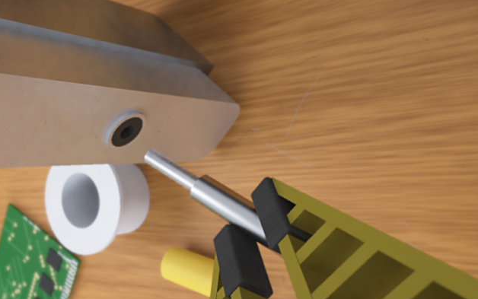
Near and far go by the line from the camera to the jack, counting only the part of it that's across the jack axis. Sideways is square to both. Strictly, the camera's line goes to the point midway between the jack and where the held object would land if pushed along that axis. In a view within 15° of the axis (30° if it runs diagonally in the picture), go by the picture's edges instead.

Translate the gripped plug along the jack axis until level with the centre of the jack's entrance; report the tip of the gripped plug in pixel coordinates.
x=127, y=131
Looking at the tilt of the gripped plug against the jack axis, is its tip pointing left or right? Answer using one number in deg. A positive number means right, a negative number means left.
-13
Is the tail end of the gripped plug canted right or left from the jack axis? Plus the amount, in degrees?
Right, 13°
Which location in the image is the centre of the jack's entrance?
x=127, y=132
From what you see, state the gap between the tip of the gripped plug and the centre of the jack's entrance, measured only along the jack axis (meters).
0.010 m
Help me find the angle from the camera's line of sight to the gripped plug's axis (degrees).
55°
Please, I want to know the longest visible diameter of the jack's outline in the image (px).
17 px
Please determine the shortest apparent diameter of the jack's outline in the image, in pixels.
9 px
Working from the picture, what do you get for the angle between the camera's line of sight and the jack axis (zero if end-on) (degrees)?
58°
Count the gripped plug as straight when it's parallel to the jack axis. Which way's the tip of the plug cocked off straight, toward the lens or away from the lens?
Away
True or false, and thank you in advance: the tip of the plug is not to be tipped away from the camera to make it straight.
True
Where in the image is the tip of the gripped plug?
x=148, y=154
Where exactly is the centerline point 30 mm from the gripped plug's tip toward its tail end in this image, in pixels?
x=240, y=212
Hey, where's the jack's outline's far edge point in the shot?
x=130, y=135
